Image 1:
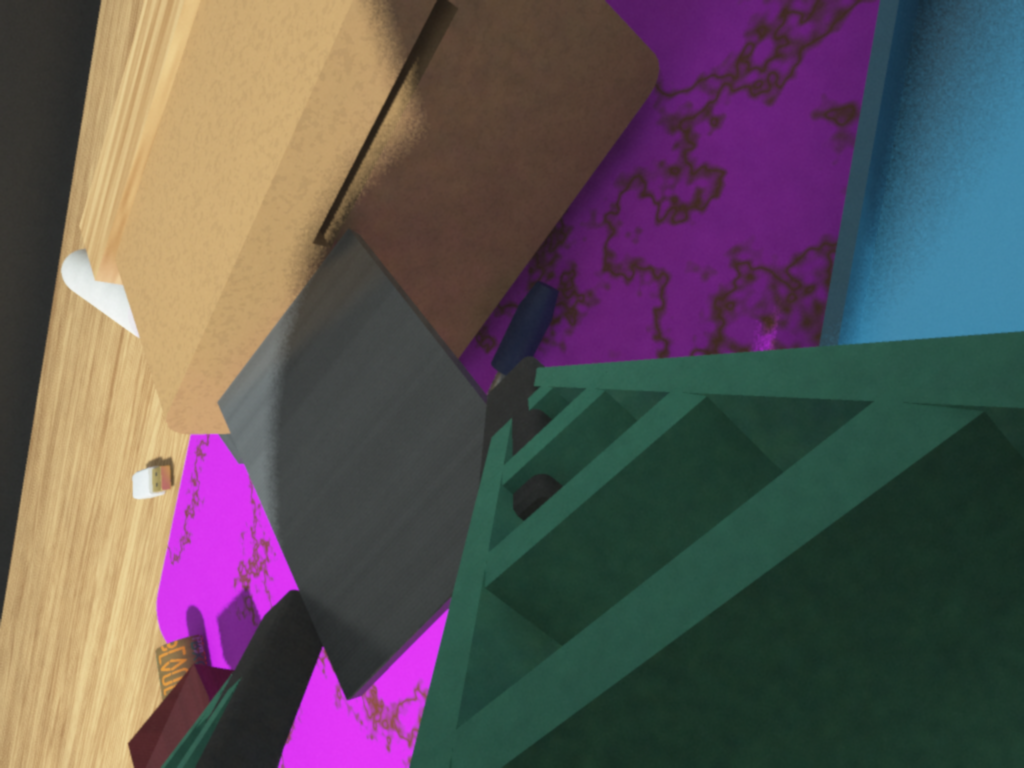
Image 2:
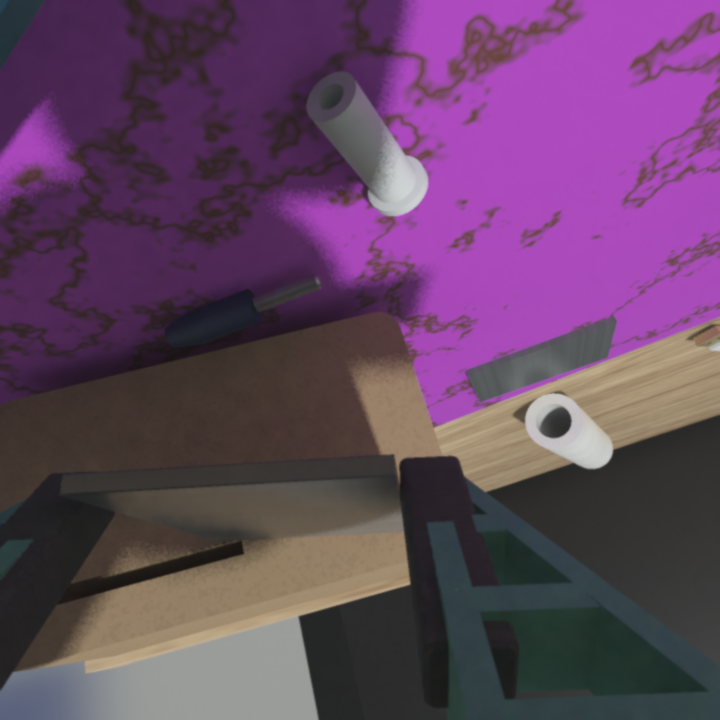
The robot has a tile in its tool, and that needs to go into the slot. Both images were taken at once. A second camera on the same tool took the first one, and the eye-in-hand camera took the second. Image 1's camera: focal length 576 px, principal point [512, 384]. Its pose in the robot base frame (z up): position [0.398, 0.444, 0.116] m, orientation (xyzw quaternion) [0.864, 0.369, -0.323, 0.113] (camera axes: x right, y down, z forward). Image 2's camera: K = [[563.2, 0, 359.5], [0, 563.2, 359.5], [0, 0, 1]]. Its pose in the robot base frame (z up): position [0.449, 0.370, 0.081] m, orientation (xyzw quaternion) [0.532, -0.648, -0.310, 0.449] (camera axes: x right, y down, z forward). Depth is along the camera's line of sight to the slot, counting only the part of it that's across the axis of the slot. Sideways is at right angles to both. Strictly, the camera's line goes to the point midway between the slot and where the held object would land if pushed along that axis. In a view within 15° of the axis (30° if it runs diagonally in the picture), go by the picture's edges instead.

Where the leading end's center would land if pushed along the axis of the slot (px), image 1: [281, 312]
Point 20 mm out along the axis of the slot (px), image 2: [108, 564]
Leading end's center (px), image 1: [285, 320]
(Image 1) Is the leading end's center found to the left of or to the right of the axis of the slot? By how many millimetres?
31 mm left
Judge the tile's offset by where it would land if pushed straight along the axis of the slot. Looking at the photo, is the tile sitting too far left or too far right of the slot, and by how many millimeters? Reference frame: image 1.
Too far left, 31 mm
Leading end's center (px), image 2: [310, 530]
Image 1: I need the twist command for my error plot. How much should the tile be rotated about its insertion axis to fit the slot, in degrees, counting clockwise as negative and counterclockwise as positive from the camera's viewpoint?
12°
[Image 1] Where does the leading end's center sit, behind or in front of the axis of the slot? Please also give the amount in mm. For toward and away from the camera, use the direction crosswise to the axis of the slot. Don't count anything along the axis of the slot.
23 mm behind
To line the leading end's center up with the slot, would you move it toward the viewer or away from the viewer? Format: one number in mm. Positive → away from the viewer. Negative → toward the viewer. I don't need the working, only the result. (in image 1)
-23
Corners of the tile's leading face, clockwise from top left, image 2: [217, 529], [405, 519], [405, 532], [216, 541]
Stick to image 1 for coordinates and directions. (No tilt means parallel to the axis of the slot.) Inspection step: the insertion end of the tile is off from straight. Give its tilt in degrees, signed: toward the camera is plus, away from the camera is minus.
-3°
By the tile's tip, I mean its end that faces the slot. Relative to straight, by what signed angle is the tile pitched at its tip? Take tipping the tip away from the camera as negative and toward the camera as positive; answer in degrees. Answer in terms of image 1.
-3°
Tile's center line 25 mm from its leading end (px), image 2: [286, 515]
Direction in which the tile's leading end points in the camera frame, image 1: [-0.55, -0.66, 0.51]
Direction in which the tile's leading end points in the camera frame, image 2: [0.09, 0.39, 0.92]
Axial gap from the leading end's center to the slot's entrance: 2 mm
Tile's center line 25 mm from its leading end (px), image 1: [338, 411]
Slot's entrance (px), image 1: [379, 136]
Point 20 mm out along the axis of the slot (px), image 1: [434, 205]
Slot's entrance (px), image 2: [146, 571]
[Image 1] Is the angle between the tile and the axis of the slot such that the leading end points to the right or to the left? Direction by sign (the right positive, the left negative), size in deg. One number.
-3
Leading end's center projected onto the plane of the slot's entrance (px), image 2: [311, 531]
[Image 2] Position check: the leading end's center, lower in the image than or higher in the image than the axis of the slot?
Higher
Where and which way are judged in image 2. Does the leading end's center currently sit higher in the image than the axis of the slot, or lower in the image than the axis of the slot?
Higher
